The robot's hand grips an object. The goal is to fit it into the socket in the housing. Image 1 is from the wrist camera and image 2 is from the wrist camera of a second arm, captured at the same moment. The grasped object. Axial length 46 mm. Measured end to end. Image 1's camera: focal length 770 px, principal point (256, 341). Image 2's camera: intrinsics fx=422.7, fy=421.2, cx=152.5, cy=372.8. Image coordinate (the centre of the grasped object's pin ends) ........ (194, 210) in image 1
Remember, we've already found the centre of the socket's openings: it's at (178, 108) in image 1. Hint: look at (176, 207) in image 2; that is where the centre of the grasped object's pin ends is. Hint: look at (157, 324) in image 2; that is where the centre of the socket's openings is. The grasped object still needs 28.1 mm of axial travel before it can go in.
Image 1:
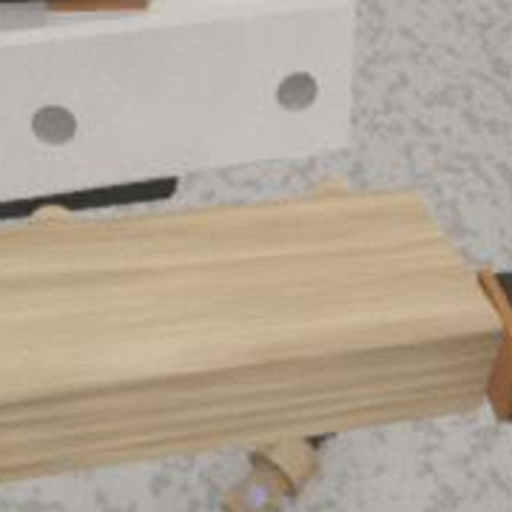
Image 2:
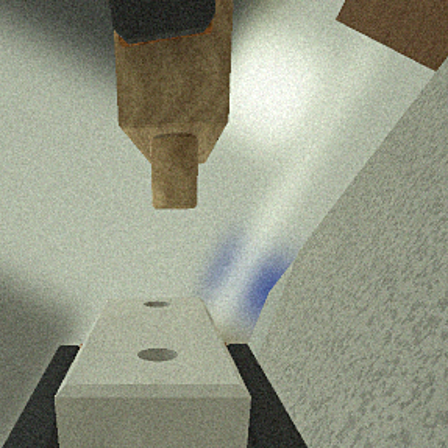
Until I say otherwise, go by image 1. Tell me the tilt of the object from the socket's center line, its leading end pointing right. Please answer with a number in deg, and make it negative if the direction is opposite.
0.1
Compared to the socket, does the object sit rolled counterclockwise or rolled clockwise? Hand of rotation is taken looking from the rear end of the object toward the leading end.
clockwise
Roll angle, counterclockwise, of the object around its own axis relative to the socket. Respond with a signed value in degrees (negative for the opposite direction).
-3.4
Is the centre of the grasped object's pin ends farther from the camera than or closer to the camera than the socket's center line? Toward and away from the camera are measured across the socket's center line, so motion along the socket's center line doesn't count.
farther
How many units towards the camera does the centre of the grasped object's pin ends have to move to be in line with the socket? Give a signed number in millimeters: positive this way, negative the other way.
4.2
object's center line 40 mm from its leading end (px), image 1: (239, 372)
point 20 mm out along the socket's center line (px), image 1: (194, 161)
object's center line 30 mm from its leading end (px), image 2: (176, 49)
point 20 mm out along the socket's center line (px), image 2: (157, 243)
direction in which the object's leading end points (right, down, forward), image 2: [0.02, 0.93, 0.37]
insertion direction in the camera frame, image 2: [0.01, 0.93, 0.37]
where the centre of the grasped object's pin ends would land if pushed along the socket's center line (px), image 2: (174, 325)
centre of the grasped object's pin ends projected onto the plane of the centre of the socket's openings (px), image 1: (172, 131)
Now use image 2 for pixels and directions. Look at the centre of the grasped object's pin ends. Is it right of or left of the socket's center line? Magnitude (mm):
right, 4.5 mm
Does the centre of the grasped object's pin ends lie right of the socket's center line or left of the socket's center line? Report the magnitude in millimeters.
right, 4.5 mm
